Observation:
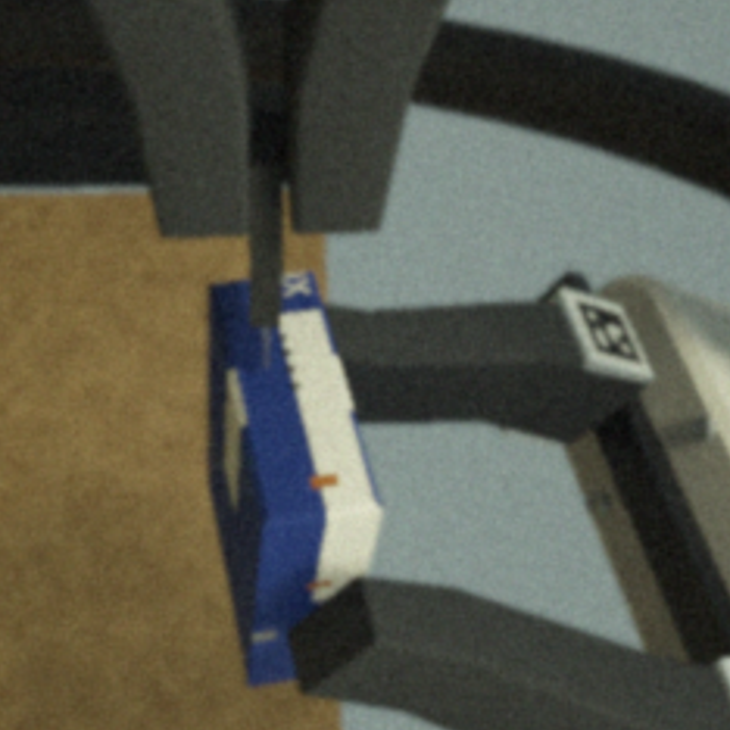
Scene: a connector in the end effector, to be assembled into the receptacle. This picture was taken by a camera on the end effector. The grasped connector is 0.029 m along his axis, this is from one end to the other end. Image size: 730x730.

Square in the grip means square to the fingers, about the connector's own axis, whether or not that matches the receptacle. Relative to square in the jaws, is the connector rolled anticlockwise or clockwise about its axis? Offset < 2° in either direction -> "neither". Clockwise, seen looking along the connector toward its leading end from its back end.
clockwise
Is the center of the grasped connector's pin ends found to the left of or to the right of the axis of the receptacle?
left
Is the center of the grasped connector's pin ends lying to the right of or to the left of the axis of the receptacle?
left
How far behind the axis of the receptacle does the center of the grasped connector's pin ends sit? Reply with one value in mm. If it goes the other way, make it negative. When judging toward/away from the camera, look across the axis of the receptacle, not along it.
1.3
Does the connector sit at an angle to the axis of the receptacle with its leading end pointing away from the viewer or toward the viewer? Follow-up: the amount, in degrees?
toward, 10°
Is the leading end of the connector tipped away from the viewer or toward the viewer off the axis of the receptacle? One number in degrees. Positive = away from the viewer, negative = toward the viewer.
-10
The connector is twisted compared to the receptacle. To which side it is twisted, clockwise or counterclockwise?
Clockwise
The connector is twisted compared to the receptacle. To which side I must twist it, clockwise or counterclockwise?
Counterclockwise
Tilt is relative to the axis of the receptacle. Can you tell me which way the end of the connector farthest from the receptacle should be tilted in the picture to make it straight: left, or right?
Right
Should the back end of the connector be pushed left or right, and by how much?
Right, 4°
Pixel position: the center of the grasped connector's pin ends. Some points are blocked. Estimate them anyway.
(267, 345)
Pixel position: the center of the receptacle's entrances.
(287, 360)
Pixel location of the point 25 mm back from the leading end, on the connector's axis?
(266, 170)
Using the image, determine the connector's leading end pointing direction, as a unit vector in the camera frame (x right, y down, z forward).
[0.02, 0.68, 0.73]
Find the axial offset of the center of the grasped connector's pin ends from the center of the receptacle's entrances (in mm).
1.0 mm
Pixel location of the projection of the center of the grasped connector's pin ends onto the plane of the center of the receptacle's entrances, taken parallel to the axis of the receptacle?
(267, 350)
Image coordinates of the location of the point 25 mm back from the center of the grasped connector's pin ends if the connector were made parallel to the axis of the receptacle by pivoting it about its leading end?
(278, 198)
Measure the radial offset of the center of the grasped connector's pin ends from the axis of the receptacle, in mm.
2.9 mm
